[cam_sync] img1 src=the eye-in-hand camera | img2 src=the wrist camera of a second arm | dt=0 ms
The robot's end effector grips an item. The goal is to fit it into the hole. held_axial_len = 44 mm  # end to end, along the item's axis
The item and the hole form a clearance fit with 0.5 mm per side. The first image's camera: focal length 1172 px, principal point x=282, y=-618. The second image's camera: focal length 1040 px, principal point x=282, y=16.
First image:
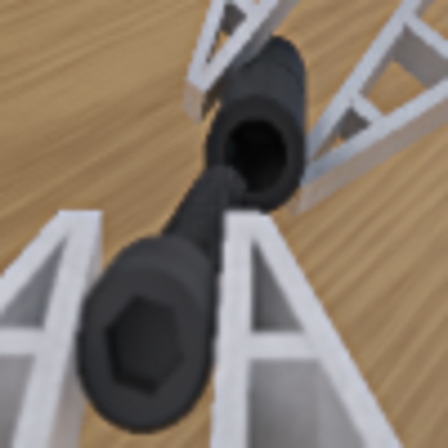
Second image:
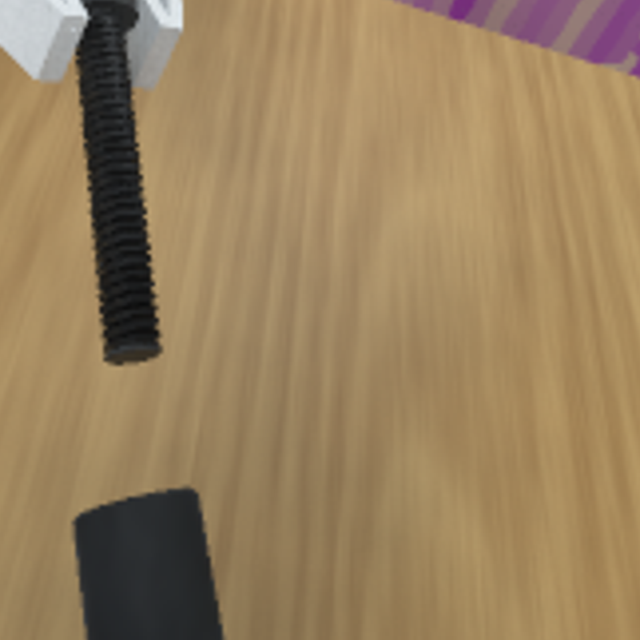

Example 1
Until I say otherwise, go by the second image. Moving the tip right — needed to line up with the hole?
No
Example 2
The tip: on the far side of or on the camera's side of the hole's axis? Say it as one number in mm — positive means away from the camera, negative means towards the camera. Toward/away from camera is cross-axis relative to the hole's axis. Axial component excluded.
2.8
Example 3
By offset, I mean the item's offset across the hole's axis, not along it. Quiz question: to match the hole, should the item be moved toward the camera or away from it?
Toward it
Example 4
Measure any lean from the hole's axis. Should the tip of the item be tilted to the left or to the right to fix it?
The tip should be tilted to the right.
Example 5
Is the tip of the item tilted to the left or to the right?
The tip is tilted to the left.
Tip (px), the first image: x=219, y=200
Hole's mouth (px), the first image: x=255, y=155
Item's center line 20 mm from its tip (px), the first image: x=192, y=250
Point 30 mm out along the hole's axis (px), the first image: x=241, y=228
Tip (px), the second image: x=133, y=357
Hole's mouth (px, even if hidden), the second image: x=135, y=503
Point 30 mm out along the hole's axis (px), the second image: x=89, y=191
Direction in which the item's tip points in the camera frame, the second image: [0.18, 0.86, -0.49]
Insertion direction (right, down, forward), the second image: [0.23, 0.85, -0.48]
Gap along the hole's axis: 13.2 mm
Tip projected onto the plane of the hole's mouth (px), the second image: x=156, y=501
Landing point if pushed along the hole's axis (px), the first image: x=227, y=170
